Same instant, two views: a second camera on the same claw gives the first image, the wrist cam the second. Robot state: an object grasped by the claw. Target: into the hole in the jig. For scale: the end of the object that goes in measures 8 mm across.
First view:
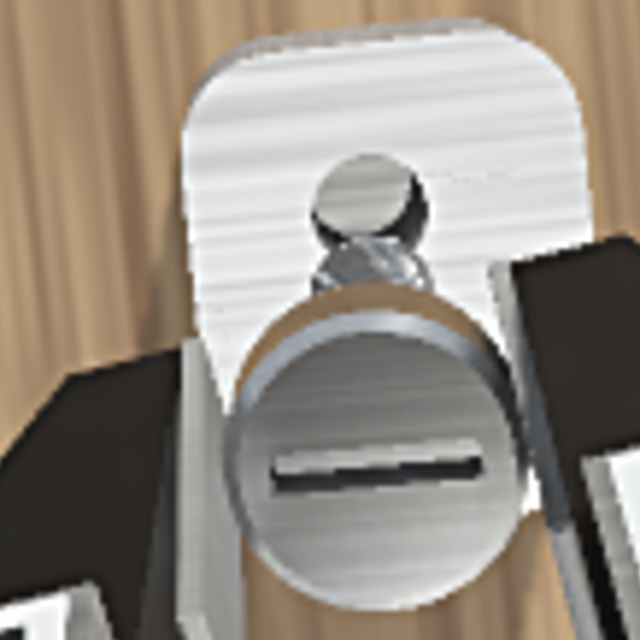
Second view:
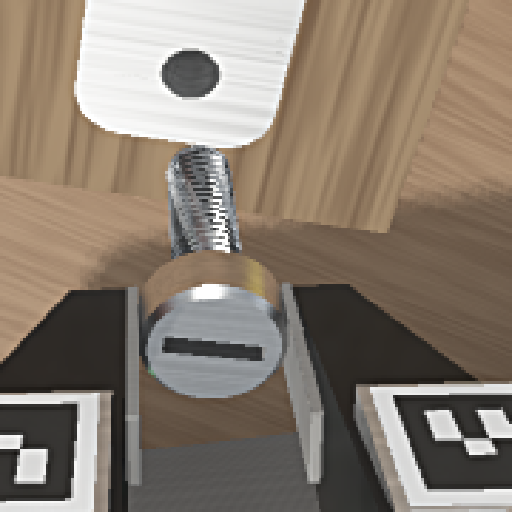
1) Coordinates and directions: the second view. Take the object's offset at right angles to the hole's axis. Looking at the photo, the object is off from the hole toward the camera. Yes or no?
Yes
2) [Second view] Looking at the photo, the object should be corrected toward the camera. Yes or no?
No
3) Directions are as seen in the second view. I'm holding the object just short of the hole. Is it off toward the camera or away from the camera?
It's off toward the camera.
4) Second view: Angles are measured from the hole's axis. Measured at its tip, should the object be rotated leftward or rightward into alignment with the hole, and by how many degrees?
Rightward, 4°
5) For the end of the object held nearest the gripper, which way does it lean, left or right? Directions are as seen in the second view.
right
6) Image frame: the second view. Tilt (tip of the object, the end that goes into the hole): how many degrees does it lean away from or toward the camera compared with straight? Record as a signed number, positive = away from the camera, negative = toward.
5°
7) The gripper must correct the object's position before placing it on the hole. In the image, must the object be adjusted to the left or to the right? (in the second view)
To the left
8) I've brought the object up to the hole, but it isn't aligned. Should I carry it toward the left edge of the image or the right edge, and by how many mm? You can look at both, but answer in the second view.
The left edge, 2 mm
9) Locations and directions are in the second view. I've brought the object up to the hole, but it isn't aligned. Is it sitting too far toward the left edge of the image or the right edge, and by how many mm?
The right edge, 2 mm
